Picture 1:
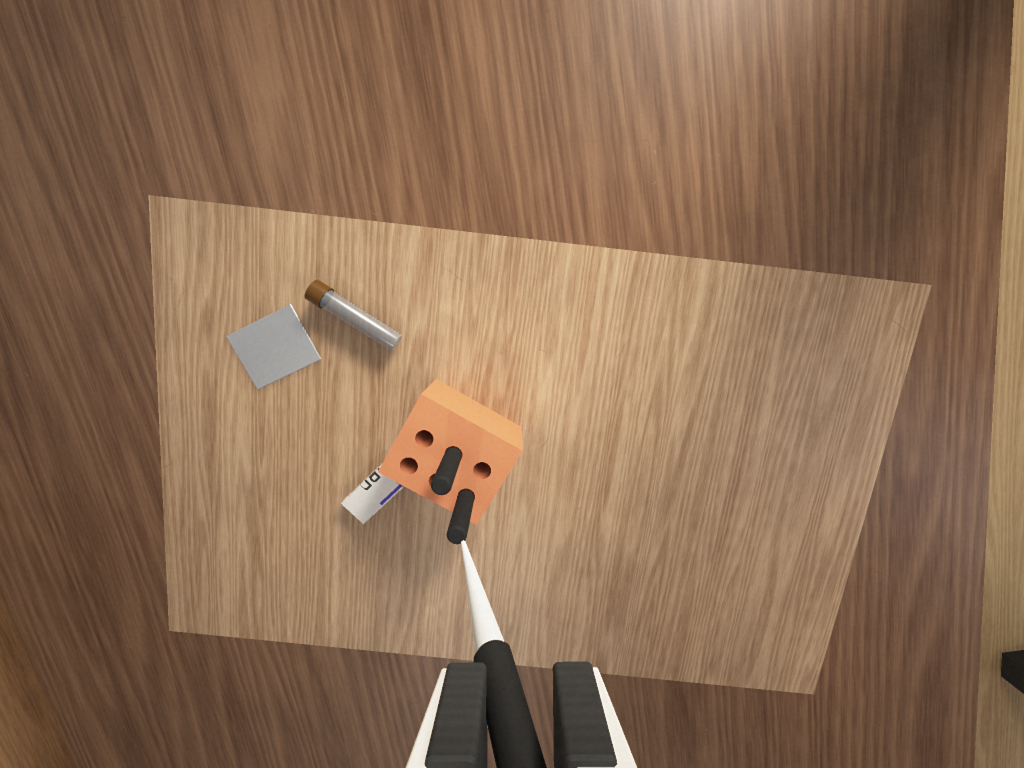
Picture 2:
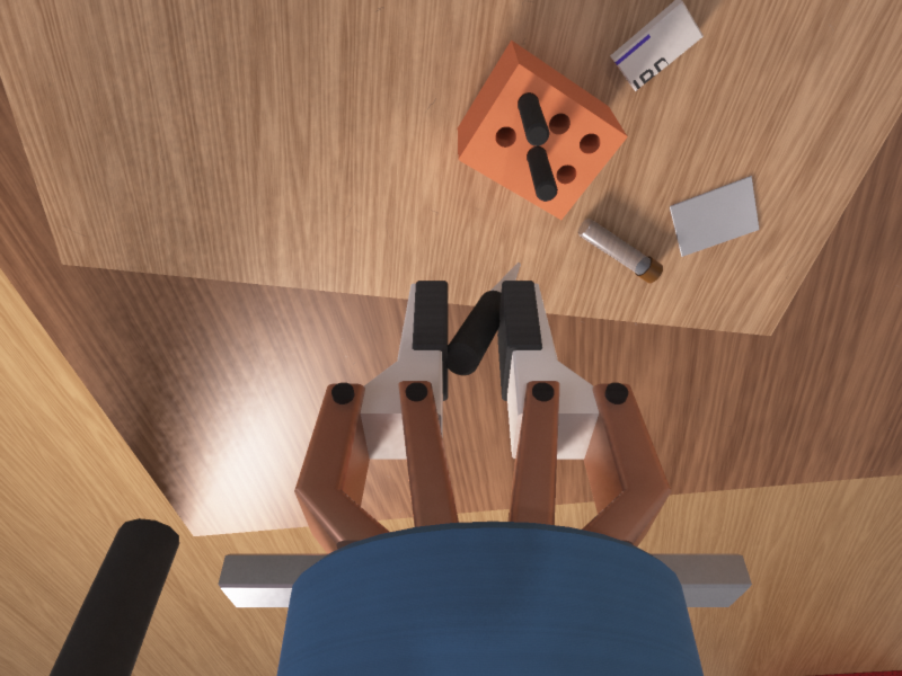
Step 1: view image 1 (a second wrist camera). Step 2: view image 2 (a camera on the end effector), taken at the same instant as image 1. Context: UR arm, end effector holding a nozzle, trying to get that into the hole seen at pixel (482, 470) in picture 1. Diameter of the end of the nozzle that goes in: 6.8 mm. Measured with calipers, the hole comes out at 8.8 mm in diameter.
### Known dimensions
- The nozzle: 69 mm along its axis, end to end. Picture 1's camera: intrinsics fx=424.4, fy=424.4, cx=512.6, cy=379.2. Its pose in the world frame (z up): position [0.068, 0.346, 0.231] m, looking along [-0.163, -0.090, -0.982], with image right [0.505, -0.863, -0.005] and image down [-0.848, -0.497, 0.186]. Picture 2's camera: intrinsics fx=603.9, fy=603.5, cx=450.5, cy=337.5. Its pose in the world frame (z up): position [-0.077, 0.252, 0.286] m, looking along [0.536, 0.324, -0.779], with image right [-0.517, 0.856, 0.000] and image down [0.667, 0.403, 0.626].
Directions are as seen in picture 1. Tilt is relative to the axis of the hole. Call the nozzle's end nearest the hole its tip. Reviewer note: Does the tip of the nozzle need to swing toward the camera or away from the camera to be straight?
The tip needs to swing 8.6° away from the camera.
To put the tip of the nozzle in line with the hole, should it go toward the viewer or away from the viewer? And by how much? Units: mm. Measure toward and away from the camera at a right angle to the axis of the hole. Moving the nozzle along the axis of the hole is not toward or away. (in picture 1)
11.6 mm away
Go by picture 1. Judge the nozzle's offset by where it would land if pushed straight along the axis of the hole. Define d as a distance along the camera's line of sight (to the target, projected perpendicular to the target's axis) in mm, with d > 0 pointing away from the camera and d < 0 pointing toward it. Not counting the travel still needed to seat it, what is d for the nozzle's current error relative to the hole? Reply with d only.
-11.6
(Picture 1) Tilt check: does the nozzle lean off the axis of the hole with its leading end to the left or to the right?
left
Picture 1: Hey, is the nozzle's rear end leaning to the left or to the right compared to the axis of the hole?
right
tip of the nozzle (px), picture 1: (463, 542)
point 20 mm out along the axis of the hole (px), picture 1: (478, 488)
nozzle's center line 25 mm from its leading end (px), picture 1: (482, 617)
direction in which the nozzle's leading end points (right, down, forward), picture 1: [-0.29, -0.37, 0.88]
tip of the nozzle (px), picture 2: (518, 264)
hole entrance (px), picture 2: (505, 137)
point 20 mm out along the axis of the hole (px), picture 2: (509, 155)
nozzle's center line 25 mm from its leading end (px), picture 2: (501, 292)
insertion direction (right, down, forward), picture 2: [0.00, -0.63, 0.78]
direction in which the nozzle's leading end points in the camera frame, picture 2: [0.29, -0.42, 0.86]
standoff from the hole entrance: 80.5 mm
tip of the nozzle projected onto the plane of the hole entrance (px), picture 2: (502, 164)
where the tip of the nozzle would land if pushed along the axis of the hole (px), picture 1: (483, 447)
